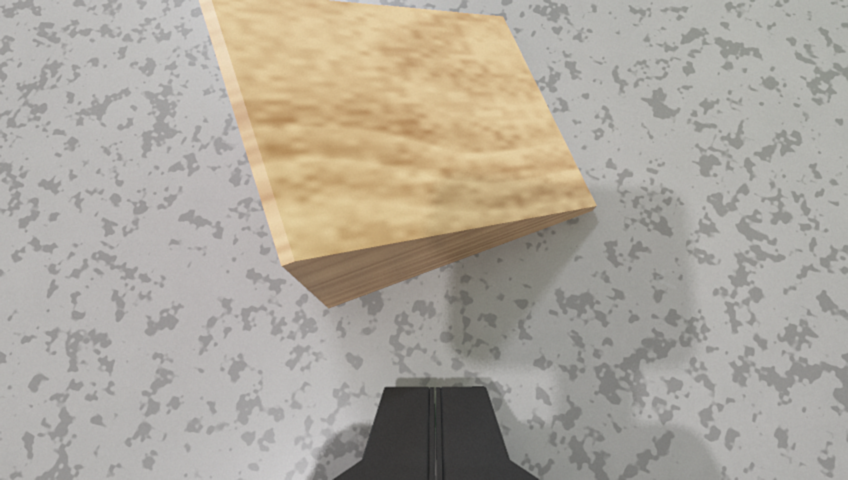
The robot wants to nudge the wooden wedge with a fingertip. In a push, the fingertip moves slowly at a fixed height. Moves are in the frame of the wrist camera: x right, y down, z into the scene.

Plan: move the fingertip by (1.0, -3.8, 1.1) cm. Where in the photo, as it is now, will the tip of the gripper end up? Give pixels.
(484, 215)

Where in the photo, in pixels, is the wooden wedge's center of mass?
(380, 143)

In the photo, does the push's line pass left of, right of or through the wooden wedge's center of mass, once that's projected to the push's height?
Right of it

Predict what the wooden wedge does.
It slides, and turns counterclockwise by about 15° (seen from above).
